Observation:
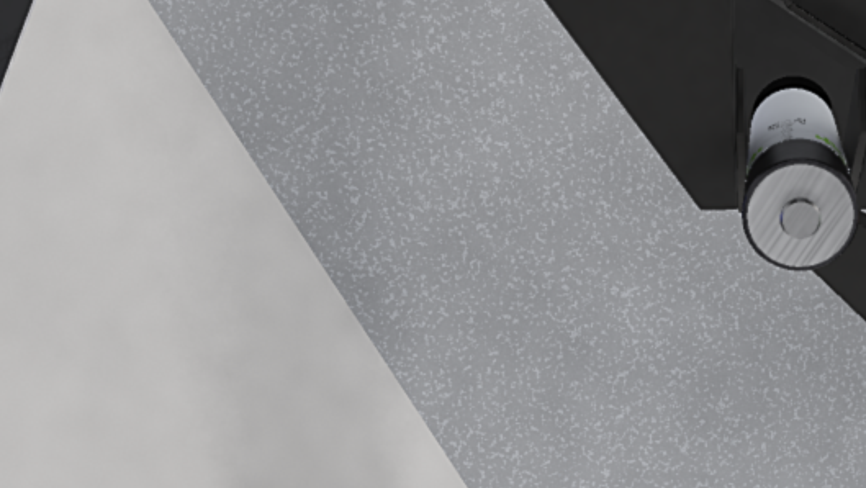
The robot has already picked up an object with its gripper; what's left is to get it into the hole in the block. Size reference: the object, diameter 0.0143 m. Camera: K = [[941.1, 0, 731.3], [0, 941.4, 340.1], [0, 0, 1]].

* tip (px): [792, 131]
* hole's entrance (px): [792, 117]
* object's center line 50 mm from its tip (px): [800, 216]
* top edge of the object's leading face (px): [793, 88]
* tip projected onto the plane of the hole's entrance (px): [788, 104]
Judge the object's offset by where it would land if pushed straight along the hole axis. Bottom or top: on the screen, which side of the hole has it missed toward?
top
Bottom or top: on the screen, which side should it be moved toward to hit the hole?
bottom
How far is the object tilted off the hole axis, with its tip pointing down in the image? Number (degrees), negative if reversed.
1.8
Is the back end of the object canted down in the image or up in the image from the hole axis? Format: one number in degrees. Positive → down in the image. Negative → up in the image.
-1.8
